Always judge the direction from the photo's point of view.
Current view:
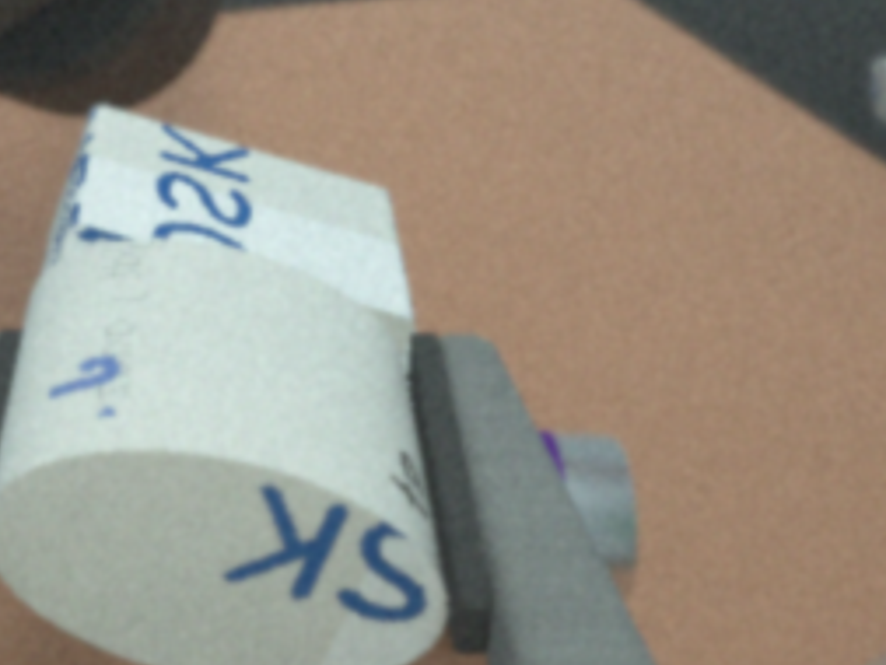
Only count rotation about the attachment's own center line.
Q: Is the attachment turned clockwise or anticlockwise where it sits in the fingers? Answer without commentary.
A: Clockwise

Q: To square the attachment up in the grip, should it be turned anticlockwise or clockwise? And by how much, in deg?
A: Anticlockwise, 18°
